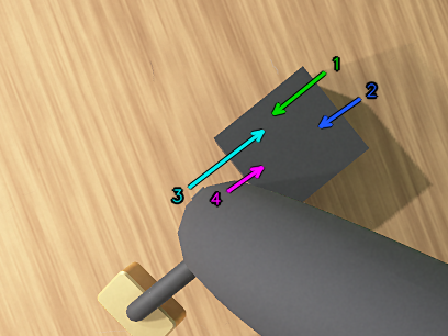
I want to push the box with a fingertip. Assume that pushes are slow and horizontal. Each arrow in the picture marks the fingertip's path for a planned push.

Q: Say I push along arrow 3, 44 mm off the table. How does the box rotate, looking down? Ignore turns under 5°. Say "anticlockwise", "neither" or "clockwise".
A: clockwise
